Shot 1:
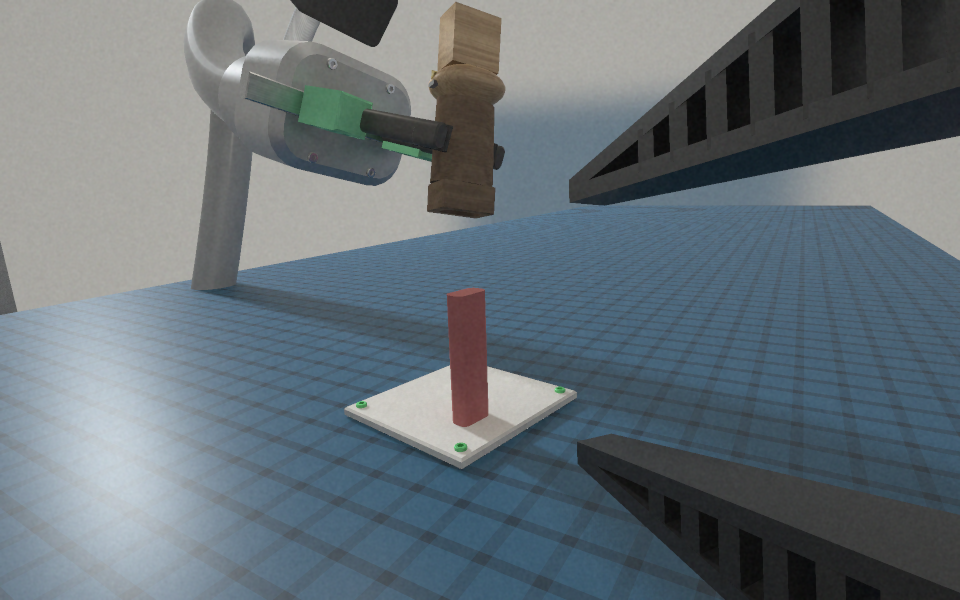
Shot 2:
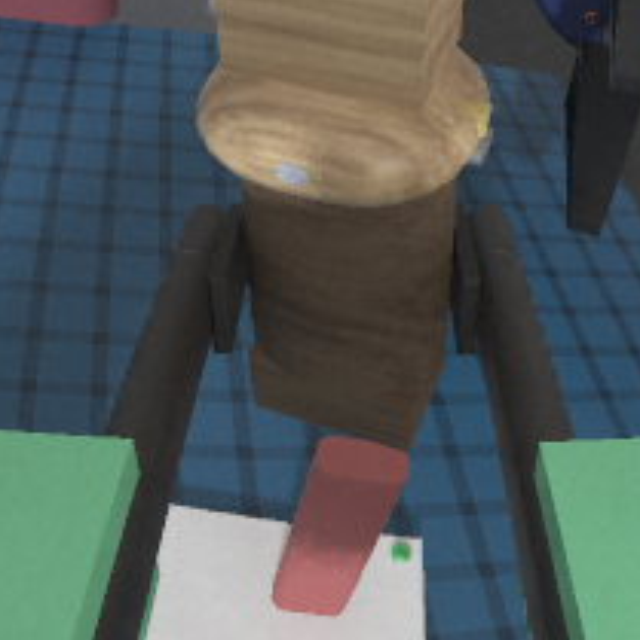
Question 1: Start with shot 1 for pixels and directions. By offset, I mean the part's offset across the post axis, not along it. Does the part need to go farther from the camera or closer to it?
Closer to the camera, by 12.9 mm.

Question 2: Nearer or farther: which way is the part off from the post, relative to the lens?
Farther

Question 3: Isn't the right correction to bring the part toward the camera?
Yes

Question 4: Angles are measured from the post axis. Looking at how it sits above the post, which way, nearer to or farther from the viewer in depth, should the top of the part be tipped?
Toward the viewer

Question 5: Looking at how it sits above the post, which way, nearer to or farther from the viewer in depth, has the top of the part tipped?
Away from the viewer

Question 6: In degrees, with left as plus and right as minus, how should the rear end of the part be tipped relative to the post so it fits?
+5.3°

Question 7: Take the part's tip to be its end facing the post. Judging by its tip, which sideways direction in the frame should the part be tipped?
Right

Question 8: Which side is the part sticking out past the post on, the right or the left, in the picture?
left

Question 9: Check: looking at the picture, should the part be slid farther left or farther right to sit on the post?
Farther right

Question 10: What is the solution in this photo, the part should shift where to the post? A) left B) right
B
